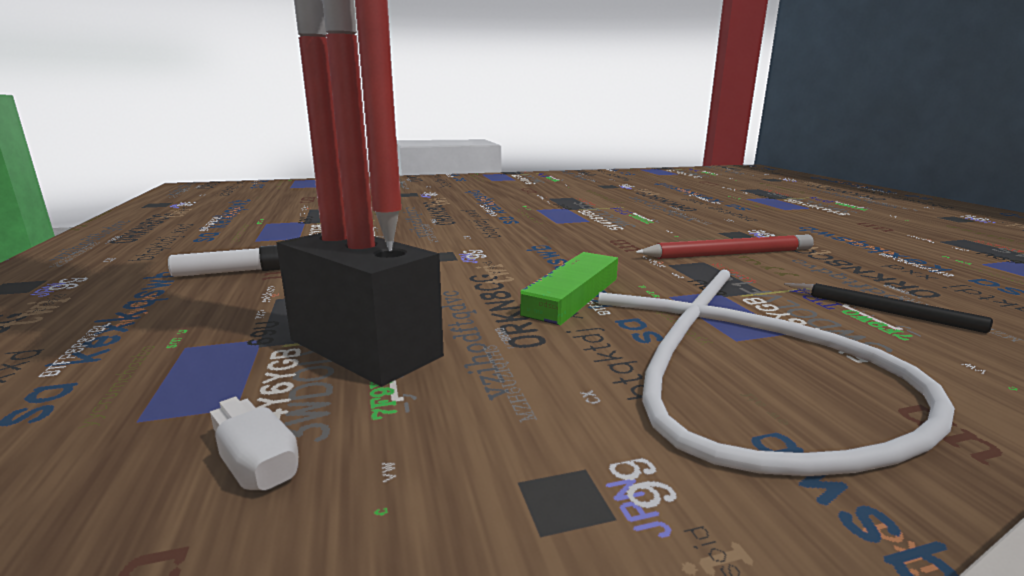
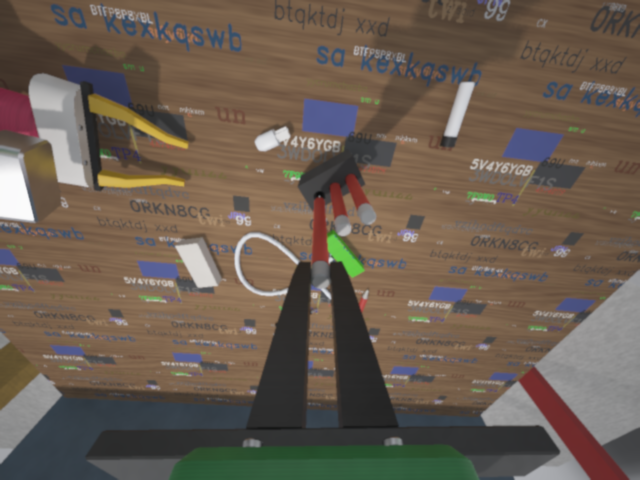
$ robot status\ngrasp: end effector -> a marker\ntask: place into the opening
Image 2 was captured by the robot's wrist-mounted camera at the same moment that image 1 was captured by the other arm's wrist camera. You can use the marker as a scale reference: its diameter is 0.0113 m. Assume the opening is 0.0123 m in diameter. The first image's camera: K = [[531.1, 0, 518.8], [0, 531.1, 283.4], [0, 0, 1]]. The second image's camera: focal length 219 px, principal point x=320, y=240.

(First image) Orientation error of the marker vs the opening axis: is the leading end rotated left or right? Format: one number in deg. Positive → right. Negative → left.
0
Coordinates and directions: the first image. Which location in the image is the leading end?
x=390, y=250
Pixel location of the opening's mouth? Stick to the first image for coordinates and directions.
x=390, y=252
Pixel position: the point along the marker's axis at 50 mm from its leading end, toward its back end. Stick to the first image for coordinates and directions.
x=380, y=123
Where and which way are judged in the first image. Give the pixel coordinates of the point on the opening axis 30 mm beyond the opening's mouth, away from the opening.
x=384, y=179
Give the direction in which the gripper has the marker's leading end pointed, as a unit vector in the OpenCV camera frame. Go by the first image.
[-0.01, 0.94, 0.34]
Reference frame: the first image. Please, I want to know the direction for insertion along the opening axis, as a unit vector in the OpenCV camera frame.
[-0.01, 0.94, 0.34]
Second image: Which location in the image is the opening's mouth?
x=319, y=196
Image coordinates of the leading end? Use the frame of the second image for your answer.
x=319, y=196
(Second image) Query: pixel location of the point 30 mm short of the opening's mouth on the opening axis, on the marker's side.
x=319, y=206
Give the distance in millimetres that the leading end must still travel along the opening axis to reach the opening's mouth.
1.1 mm
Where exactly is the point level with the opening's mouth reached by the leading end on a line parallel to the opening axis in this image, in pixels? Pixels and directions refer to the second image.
x=319, y=196
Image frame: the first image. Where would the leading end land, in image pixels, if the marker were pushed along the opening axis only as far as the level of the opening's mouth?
x=390, y=253
